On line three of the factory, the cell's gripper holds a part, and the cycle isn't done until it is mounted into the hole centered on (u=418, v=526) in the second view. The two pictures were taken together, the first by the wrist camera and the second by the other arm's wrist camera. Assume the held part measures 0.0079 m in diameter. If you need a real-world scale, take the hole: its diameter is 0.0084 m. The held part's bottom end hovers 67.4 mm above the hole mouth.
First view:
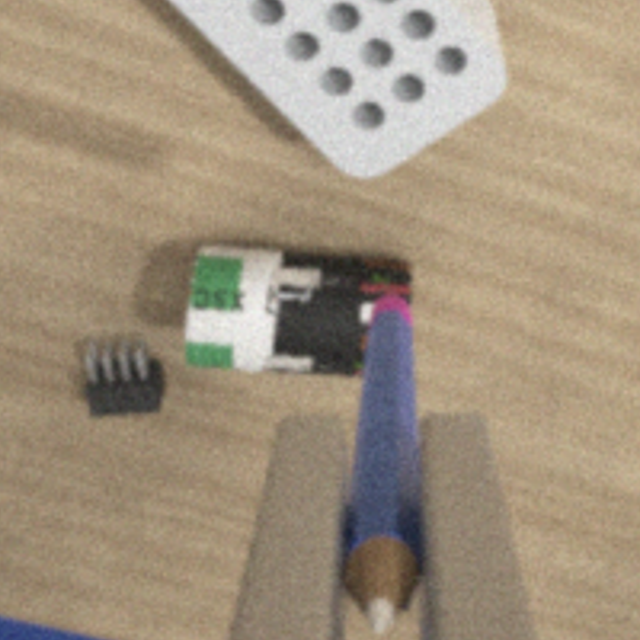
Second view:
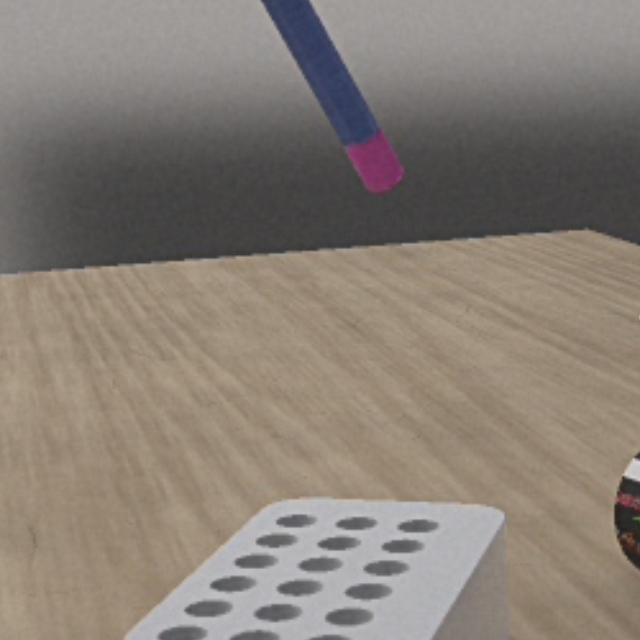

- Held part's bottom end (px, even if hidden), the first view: (390, 315)
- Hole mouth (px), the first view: (368, 115)
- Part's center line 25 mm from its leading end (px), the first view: (389, 349)
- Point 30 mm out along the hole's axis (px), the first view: (366, 192)
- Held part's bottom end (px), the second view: (387, 182)
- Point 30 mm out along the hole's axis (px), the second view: (412, 375)
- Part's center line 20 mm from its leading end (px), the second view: (340, 98)
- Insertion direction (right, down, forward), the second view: [0.05, 1.00, 0.08]
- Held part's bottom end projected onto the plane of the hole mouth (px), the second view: (401, 520)
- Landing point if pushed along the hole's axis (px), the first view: (389, 114)
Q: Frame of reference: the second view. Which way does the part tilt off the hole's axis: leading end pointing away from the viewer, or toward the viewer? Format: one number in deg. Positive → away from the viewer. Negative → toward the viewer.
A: 21
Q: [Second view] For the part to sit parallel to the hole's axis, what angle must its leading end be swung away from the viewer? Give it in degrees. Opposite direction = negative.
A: -21
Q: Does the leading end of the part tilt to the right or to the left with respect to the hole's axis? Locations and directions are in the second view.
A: Right
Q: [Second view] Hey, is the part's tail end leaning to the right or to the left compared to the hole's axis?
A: Left
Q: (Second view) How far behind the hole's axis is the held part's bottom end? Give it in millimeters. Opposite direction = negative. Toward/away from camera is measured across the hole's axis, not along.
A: 3.9
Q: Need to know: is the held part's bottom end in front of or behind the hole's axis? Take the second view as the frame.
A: Behind
